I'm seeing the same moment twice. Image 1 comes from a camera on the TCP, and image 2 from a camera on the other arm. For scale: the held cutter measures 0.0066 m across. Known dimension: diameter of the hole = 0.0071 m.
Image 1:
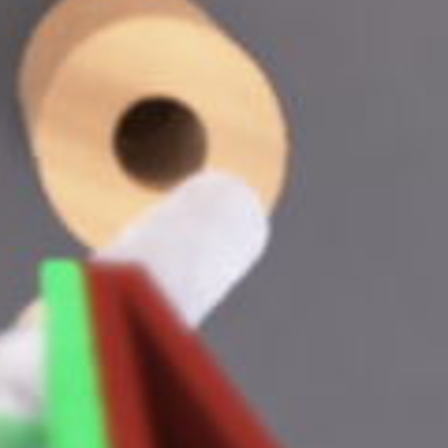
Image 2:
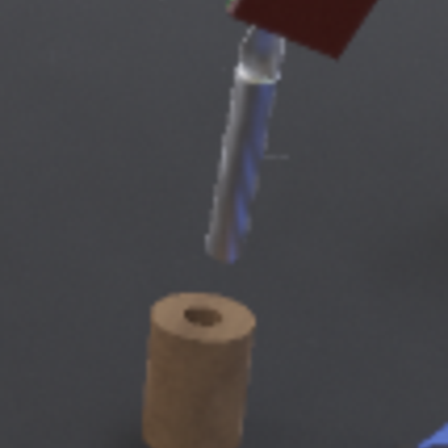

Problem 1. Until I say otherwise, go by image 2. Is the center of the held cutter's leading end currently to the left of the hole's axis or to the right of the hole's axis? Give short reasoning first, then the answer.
Leading end at (224, 250), hole at (203, 316)
Gap along the axis ≈ 11.4 mm
Pushed straight in, it lands at (218, 310)
Its miss has a component of 14.0 px to the right
Scale that way ≈ 5.73 px/mm
Offset = 14.0 / 5.73 = 2.4 mm
=> Right
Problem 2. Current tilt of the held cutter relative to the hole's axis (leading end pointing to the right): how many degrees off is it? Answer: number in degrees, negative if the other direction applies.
-3
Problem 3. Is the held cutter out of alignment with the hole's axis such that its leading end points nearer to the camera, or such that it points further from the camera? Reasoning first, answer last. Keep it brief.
If it were straight, the held cutter would be seen about 66° from end-on
It's seen about 47° from end-on
Its tail end leans 66 - 47 = 19° nearer to the camera, so its leading end points further from the camera
=> Further
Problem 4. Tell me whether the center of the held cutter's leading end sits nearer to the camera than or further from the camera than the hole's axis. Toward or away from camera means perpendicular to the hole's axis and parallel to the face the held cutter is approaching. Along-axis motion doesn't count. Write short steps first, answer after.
Leading end at (224, 250), hole at (203, 316)
Gap along the axis ≈ 11.4 mm
Pushed straight in, it lands at (218, 310)
Its miss has a component of 8.0 px further from the camera
Scale that way ≈ 2.56 px/mm
Offset = 8.0 / 2.56 = 3.1 mm
=> Further
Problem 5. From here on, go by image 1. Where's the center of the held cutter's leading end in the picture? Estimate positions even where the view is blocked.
(220, 220)
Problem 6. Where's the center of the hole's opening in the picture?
(160, 143)
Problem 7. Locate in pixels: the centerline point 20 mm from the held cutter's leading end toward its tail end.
(148, 286)
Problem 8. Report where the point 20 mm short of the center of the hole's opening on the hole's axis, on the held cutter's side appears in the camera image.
(194, 201)
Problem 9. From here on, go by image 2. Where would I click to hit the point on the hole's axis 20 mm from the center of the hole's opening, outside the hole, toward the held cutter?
(214, 210)
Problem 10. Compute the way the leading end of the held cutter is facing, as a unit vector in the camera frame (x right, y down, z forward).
[-0.08, 0.75, 0.66]
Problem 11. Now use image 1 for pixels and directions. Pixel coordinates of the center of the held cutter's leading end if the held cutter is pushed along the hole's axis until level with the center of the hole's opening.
(198, 185)
